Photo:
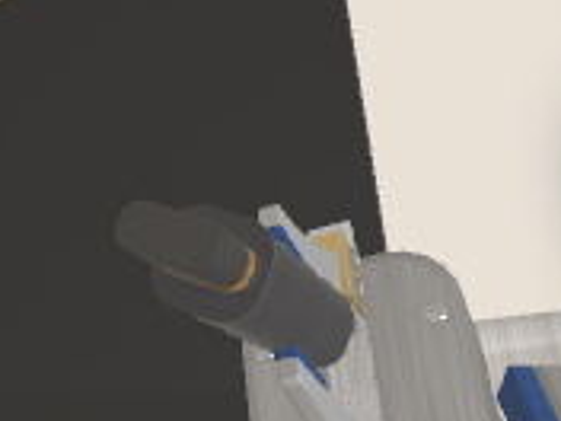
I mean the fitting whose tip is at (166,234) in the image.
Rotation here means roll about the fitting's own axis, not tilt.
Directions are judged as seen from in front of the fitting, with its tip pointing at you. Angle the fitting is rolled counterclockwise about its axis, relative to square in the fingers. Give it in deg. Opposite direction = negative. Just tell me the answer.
-32
